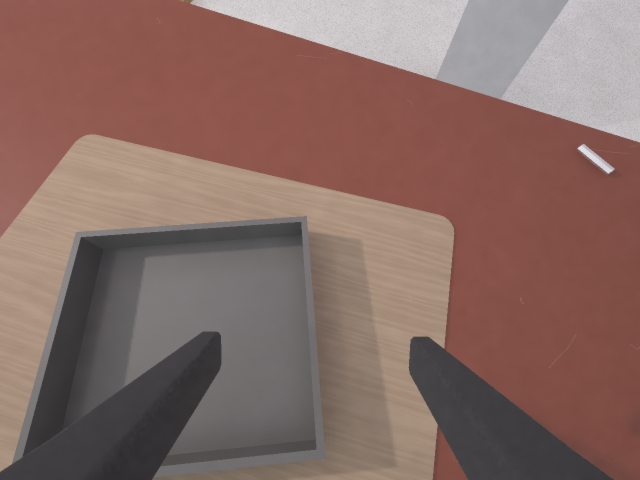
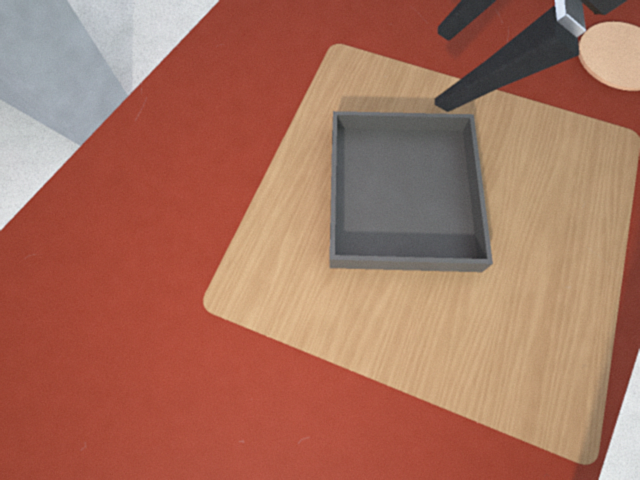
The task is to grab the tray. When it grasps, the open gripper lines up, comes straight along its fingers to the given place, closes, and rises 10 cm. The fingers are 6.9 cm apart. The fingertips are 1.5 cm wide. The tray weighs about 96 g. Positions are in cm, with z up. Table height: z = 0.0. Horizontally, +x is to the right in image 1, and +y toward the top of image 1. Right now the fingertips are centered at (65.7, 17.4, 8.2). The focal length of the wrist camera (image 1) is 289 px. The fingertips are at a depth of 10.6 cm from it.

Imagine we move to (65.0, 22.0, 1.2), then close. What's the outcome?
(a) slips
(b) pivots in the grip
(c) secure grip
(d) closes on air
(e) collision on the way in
c

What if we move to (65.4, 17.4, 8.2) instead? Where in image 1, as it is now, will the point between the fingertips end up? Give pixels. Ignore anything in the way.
(305, 351)
